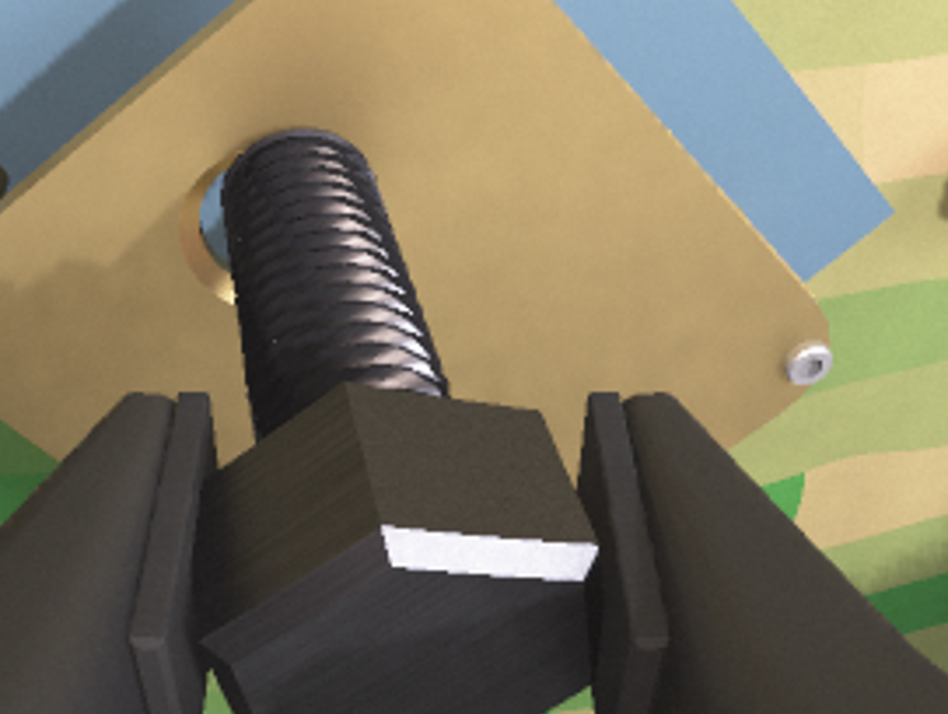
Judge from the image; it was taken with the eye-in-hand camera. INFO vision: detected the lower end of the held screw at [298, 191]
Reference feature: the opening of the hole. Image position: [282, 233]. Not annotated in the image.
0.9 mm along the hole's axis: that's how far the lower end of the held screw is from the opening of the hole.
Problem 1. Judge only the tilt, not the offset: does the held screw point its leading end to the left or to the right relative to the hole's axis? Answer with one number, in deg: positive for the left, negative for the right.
6
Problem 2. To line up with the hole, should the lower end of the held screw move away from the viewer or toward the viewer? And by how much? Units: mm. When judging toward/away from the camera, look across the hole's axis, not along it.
5.7 mm away
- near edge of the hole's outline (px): [279, 161]
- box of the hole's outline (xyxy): [198, 162, 366, 298]
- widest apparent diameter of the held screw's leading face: 144 px
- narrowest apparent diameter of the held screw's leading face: 119 px
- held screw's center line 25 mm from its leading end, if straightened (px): [306, 352]
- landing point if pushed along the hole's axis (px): [298, 186]
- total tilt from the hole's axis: 6°
